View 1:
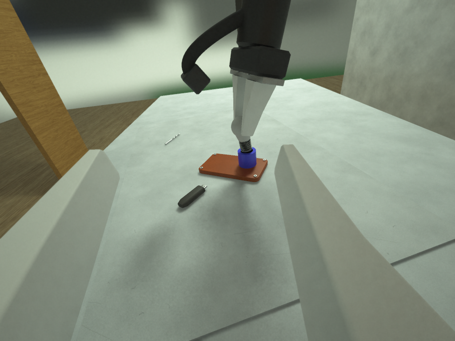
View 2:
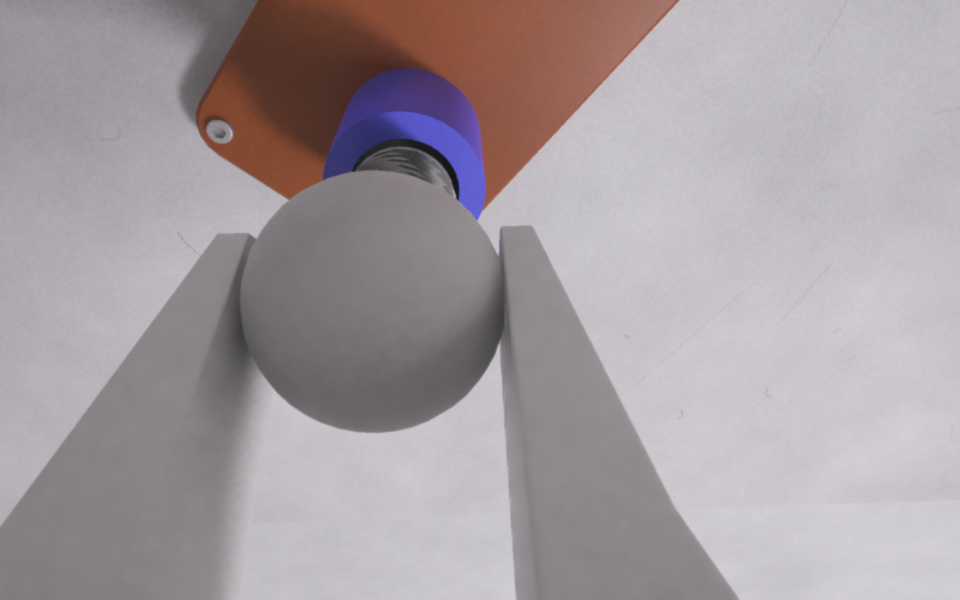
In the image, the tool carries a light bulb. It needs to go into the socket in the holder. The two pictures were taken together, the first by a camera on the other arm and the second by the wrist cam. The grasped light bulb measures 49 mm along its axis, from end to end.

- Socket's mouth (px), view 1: (246, 150)
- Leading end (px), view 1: (246, 149)
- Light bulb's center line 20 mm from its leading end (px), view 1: (243, 136)
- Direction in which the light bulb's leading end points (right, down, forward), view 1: [0.24, 0.80, 0.55]
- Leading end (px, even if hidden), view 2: (403, 196)
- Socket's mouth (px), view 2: (404, 191)
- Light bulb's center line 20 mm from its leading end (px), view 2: (391, 246)
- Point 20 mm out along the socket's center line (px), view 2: (396, 257)
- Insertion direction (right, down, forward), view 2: [-0.04, -0.59, 0.80]
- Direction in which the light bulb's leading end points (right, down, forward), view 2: [-0.03, -0.48, 0.88]
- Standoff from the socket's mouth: 2.1 mm
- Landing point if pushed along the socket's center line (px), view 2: (403, 190)
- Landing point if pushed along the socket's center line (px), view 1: (246, 150)
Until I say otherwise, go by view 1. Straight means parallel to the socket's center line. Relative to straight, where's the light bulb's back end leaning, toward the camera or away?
It's leaning toward the camera.
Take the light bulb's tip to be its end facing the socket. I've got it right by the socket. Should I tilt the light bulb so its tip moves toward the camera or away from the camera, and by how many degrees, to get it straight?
Tip toward the camera, 3°
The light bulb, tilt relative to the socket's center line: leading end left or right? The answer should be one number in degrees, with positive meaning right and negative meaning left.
8
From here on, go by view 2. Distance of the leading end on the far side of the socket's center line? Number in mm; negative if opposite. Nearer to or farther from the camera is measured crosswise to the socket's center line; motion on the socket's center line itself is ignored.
-0.1
